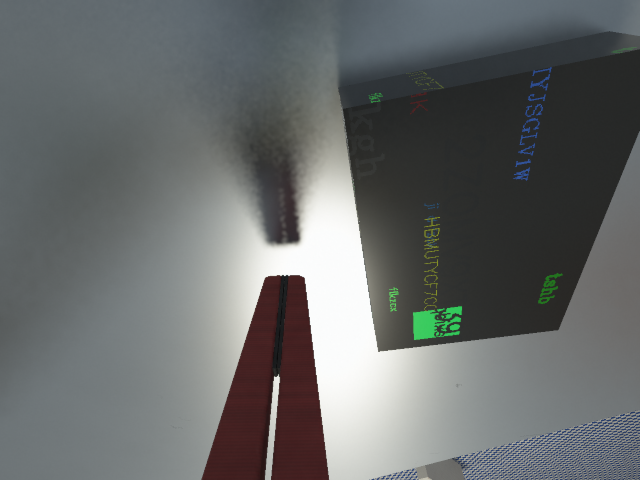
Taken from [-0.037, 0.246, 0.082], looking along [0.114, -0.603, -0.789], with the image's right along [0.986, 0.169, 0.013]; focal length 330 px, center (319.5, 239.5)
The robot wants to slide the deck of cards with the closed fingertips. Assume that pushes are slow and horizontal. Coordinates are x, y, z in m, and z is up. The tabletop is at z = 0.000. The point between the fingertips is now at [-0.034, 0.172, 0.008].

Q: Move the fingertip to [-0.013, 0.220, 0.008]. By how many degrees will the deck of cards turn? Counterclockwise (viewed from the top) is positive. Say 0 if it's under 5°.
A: -22

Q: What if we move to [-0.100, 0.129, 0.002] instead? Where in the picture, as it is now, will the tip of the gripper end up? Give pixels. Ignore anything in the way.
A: [102, 328]

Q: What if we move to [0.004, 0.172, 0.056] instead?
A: [450, 461]

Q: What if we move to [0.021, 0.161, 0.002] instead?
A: [433, 306]
